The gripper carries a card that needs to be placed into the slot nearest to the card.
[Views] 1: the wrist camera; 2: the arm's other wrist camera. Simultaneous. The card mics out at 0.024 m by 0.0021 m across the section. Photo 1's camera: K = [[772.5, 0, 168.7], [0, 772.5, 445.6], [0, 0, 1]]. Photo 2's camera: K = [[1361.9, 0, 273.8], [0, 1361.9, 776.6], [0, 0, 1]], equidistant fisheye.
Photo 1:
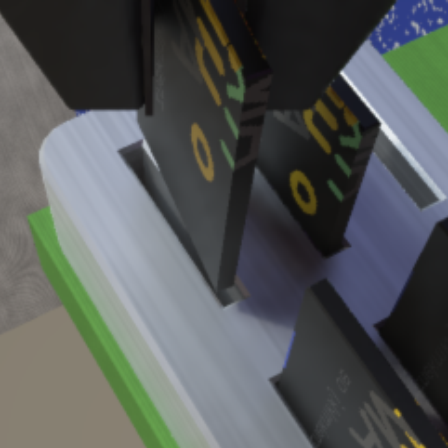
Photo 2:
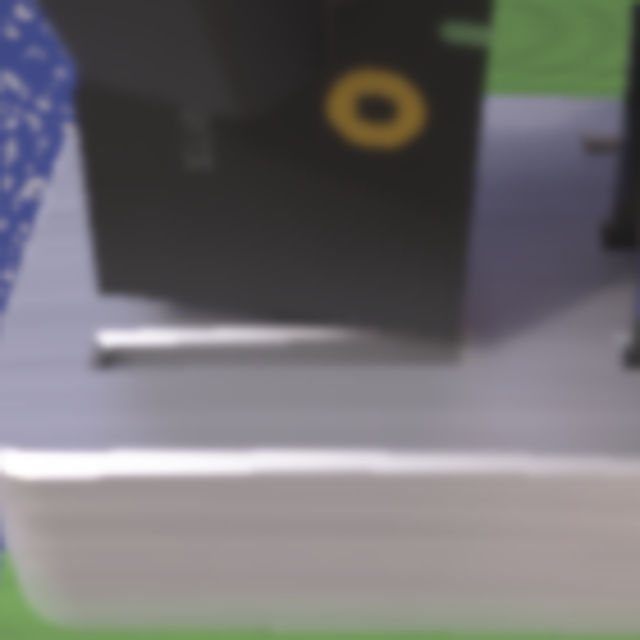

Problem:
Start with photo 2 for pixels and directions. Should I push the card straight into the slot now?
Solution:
Not yet. Tilt the card's rear end 4° to the left, pivoting on its leading end. Turn it 7° anticlockwise, as seen from its rear end. Then push it straight in.
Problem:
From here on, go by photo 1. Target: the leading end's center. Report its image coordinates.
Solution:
[183, 201]
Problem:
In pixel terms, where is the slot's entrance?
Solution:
[181, 220]
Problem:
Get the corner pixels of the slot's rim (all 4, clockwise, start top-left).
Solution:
[122, 152], [142, 142], [245, 294], [223, 305]
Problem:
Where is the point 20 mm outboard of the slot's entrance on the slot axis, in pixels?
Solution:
[182, 88]
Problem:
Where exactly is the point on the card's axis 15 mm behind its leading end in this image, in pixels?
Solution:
[187, 110]
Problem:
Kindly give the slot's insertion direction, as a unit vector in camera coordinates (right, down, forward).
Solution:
[0.01, 0.35, 0.94]
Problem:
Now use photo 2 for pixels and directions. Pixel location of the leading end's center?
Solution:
[277, 306]
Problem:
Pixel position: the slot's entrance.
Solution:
[280, 346]
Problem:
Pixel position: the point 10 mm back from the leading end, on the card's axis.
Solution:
[276, 181]
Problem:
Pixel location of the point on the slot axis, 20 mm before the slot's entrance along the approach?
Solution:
[254, 88]
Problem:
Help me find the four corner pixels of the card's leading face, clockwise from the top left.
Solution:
[105, 279], [461, 319], [458, 339], [97, 297]
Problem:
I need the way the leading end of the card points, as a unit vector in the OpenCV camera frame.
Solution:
[0.01, 0.52, 0.86]
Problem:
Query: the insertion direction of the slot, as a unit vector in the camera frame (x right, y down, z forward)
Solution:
[0.08, 0.53, 0.84]
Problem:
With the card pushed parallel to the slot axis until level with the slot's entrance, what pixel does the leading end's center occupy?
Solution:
[281, 344]
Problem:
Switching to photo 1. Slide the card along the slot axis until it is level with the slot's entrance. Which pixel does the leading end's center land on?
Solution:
[183, 220]
